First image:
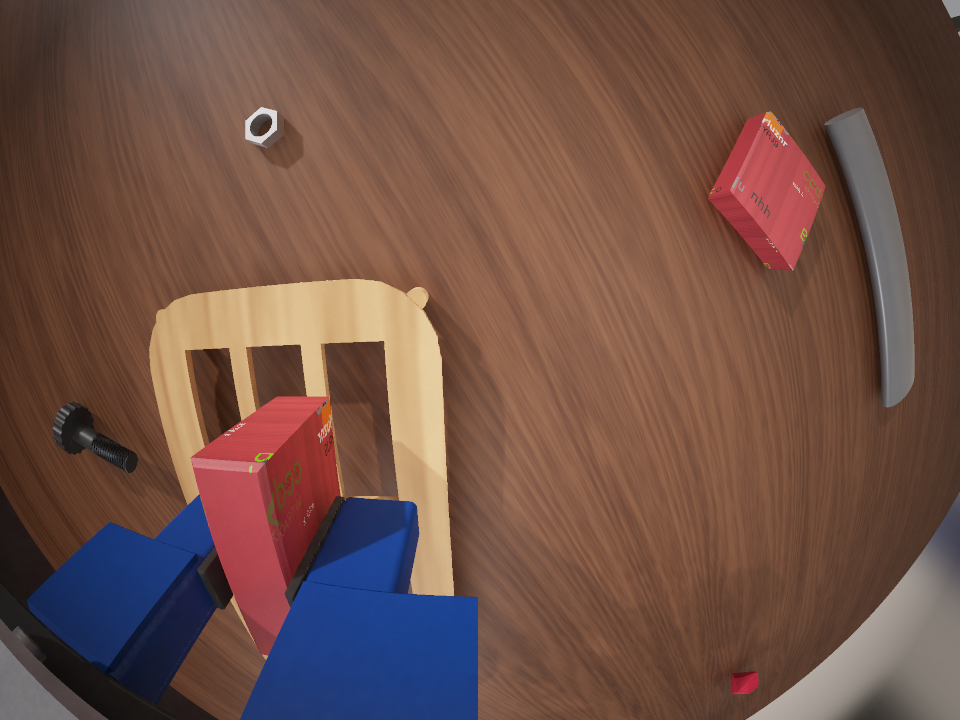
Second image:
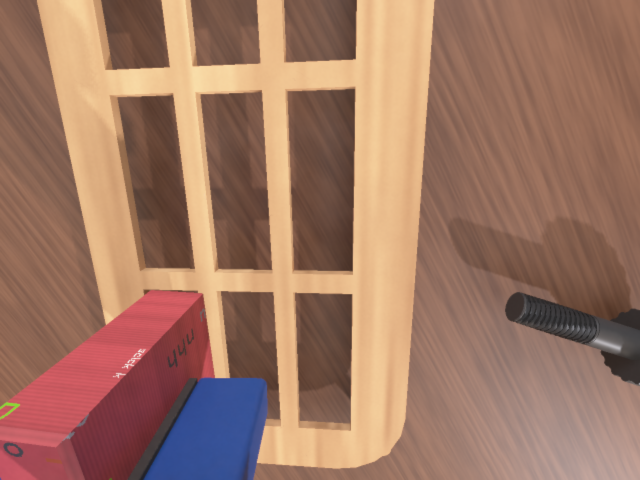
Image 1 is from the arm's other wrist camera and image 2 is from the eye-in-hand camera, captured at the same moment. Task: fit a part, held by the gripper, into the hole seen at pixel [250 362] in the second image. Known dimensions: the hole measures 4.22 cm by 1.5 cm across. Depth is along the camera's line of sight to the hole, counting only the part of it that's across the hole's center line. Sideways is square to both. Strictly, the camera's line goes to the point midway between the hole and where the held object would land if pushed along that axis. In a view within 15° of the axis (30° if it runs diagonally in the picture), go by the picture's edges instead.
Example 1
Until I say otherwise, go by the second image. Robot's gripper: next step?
Tilt the part's rear end 5.3 deg closer to the camera, pivoting on its leading end. Move the part 13 mm right. Then push it straight in.
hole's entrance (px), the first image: (284, 428)
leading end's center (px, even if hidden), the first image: (314, 479)
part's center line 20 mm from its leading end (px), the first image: (287, 526)
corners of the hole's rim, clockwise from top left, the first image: (245, 347), (300, 344), (325, 500), (276, 497)
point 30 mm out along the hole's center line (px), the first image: (229, 491)
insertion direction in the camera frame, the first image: [-0.07, -0.23, 0.97]
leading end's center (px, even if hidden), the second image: (191, 362)
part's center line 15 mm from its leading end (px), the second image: (154, 414)
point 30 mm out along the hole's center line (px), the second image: (204, 459)
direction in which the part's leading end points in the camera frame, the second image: [0.13, -0.35, 0.93]
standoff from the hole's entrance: 11 mm
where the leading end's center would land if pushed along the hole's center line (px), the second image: (210, 337)
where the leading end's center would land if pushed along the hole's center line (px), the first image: (327, 456)
